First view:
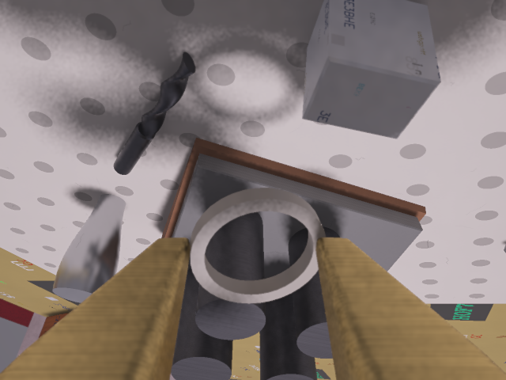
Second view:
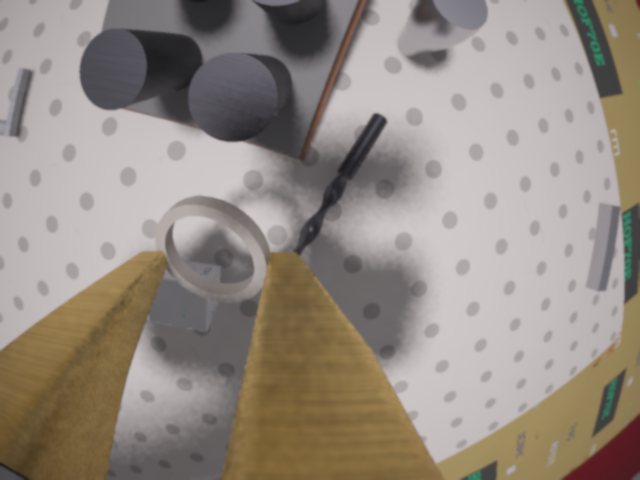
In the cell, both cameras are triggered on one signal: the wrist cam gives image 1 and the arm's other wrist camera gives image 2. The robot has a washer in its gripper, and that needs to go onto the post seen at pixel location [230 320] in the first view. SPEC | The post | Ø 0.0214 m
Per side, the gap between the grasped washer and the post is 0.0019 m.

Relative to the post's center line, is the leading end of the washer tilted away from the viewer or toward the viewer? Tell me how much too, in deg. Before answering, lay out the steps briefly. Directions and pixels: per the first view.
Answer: If it were straight, the washer would be seen about 46° from end-on
It's seen about 42° from end-on
Its tail end leans 46 - 42 = 4° toward the viewer, so its leading end points away from the viewer
Final answer: 4° away
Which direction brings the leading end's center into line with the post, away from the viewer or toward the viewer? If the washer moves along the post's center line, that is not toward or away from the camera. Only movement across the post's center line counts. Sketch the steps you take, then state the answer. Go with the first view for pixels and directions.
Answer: The first view: leading end at (256, 242), post at (230, 320)
The second view: leading end at (214, 247), post at (231, 98)
Let g be the gap along the axis, d the offset away from the first view's camera, and s the offset to the right in the first view
s ≈ 6.4 mm
In the first view it looks -17.8 mm out along the axis: 0.83 g + 0.56 d - 0.02 s = -17.8
In the second view it looks 32.3 mm across the axis (down is positive): -0.92 d - 0.39 s = 32.3
Solving: g = 4.2 mm, d = -37.8 mm
Final answer: away
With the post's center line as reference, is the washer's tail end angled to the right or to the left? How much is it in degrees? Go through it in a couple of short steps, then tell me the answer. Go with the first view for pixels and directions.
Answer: Leading end at (256, 242)
10 mm back along its center line: (263, 272)
If it were straight, that would be at (257, 275)
The difference has a component of 6.5 px to the right
At about 4.57 px/mm, that's 6.5 / 4.57 = 1.4 mm
Its tail end leans asin(1.4 / 10) = 8° that way, so its leading end points to the left
Final answer: 8° right
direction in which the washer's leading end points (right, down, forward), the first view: [-0.15, -0.55, 0.83]
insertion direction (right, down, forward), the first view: [0.00, -0.62, 0.78]
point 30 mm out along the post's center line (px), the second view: (181, 123)
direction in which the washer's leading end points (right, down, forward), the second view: [0.15, -0.57, 0.81]
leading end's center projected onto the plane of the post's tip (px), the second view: (218, 240)
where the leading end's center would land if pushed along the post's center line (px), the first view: (256, 230)
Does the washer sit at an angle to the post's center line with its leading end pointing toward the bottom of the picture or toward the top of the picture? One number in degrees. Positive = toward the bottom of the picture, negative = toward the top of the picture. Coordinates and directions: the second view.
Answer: -5
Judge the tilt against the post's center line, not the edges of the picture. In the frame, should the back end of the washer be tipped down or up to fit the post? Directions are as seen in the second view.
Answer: up
